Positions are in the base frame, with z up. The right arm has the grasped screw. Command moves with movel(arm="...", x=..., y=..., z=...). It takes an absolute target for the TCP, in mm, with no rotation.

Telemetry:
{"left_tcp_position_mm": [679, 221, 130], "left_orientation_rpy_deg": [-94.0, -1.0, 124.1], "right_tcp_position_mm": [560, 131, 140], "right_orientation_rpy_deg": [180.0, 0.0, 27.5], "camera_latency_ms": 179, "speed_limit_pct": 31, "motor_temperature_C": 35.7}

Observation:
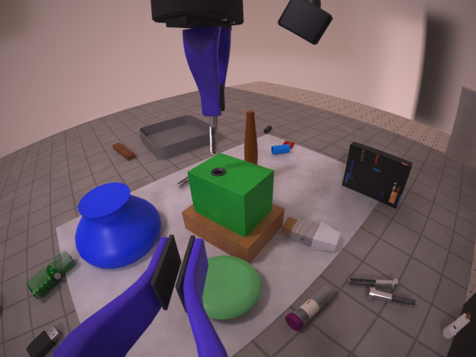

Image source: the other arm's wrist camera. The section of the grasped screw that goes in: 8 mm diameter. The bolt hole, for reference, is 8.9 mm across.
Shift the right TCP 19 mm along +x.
movel(arm="right", x=579, y=131, z=140)

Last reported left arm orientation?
[-94.0, -1.0, 124.1]
